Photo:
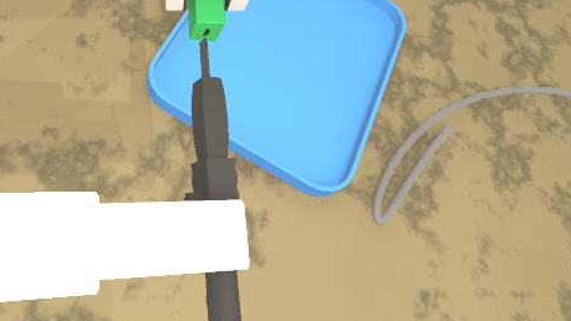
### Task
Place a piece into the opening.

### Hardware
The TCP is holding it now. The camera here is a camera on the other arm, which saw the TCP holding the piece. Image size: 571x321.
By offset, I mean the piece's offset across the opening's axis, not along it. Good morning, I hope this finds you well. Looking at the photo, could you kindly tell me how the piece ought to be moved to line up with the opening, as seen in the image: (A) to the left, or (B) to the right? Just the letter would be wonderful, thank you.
B
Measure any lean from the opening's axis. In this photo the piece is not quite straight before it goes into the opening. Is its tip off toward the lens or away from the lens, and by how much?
Toward the lens, 3°
